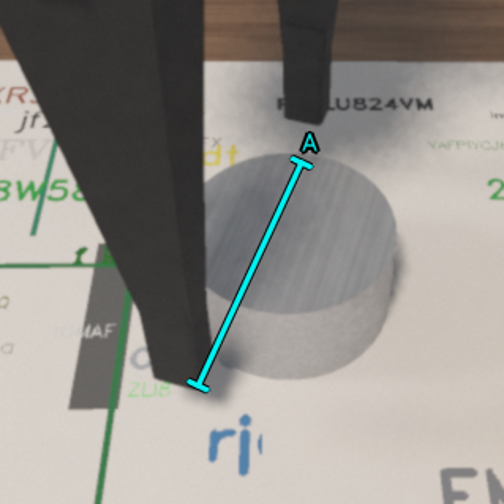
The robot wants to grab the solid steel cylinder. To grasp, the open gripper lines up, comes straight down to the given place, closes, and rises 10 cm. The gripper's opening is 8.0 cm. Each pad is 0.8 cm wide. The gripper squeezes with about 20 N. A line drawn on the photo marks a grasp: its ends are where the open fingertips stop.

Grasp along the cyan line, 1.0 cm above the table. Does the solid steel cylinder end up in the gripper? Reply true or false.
true
